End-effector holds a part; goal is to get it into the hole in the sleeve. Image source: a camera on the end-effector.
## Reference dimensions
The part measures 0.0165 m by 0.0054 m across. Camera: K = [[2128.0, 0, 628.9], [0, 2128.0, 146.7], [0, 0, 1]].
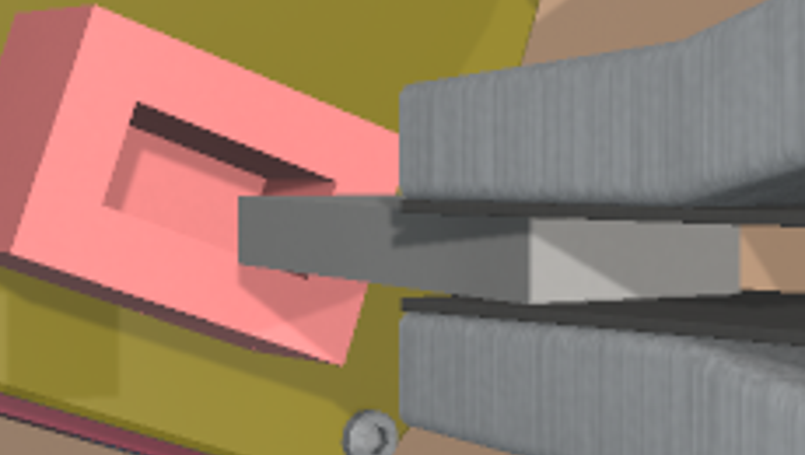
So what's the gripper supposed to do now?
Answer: Swing the part's tail end 5 deg away from the camera, pivoting on its tip. Twist it 20 deg clockwise, as seen from its tail end. Shift the part 2 mm up in the image and 6 mm toward the camera. Then guide it straight in.
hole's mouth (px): [224, 192]
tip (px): [330, 228]
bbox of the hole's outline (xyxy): [101, 100, 337, 279]
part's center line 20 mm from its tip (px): [451, 239]
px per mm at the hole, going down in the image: 12.1
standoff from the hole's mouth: 7 mm
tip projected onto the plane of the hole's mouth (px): [290, 225]
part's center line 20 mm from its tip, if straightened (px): [471, 237]
